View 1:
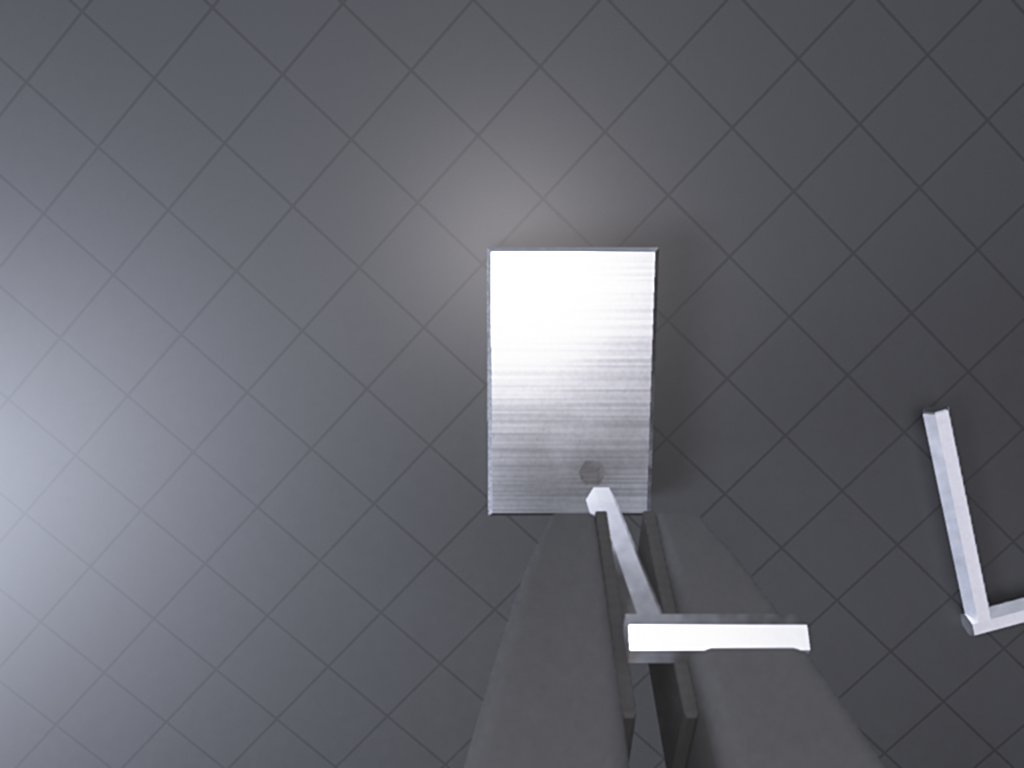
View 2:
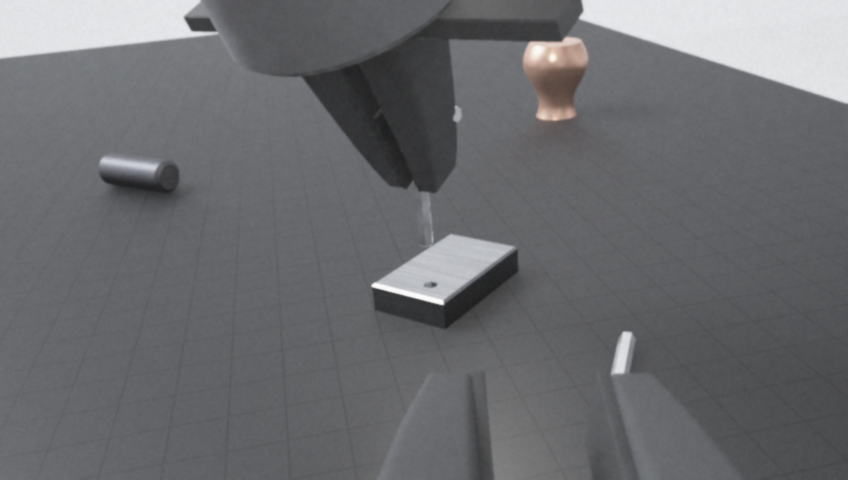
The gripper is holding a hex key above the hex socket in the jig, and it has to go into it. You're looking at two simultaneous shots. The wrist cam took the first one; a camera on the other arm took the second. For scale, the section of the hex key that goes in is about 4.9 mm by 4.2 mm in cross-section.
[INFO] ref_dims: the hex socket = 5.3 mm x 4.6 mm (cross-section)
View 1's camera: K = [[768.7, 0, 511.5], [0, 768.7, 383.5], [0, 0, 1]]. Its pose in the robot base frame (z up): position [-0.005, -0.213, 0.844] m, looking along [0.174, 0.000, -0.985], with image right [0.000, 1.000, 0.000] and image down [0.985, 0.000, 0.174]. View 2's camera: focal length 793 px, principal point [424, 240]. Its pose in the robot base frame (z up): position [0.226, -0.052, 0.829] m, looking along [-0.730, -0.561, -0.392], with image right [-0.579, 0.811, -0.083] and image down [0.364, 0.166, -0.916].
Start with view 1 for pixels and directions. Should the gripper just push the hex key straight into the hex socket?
Yes. It's lined up and straight, so slide it straight in.
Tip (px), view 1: [600, 499]
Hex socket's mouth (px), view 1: [592, 472]
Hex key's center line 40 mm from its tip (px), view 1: [641, 614]
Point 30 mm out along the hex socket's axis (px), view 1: [613, 533]
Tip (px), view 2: [426, 244]
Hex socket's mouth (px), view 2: [430, 284]
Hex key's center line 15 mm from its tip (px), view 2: [422, 202]
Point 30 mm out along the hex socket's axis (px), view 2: [423, 202]
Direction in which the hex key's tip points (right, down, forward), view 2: [0.08, 0.92, 0.39]
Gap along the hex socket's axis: 14.9 mm
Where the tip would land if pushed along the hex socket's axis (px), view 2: [430, 284]
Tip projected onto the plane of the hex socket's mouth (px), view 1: [591, 472]
